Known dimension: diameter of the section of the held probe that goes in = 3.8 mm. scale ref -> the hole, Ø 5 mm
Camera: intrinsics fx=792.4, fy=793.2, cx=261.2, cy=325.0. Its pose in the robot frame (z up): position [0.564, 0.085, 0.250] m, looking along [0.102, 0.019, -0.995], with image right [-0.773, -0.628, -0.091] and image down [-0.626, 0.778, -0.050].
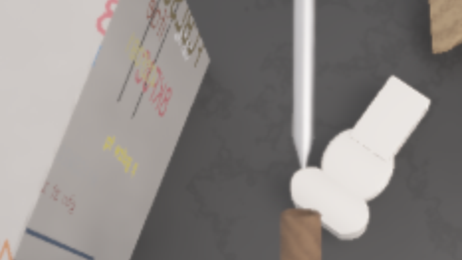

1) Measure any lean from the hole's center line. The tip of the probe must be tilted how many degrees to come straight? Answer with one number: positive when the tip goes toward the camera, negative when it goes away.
-19°

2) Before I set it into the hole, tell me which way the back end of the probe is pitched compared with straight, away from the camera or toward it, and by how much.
Away from the camera by 19°

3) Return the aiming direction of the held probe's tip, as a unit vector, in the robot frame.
[-0.62, 0.78, -0.11]

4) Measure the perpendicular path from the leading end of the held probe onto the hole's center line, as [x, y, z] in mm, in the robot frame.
[2.2, -1.8, -5.7]

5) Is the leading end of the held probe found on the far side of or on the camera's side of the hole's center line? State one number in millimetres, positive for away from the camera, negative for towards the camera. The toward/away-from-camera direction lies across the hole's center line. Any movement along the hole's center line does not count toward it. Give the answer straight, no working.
-6.4

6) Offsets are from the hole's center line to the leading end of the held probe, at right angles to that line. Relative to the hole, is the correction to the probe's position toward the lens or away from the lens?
Away from the lens

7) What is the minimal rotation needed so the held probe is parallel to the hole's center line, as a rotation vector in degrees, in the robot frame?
[-15, -12, -1]
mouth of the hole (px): (301, 212)
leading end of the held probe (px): (303, 168)
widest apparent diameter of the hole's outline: 26 px
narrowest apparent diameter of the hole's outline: 7 px
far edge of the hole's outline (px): (301, 209)
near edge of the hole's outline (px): (300, 216)
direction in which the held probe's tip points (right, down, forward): [0.00, 1.00, 0.06]
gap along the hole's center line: 9.6 mm
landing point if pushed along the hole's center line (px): (302, 221)
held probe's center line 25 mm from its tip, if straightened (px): (304, 16)
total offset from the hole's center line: 6.4 mm
